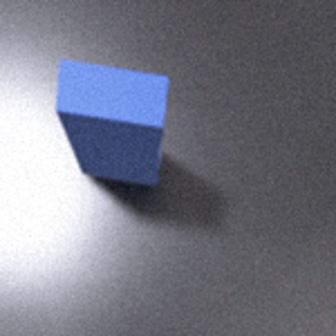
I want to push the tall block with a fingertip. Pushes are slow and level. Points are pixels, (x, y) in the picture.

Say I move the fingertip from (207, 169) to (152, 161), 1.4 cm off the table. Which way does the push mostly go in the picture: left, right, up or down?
left

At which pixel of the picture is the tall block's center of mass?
(117, 134)

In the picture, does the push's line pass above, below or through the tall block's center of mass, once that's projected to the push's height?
Through it

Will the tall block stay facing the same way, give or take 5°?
Yes
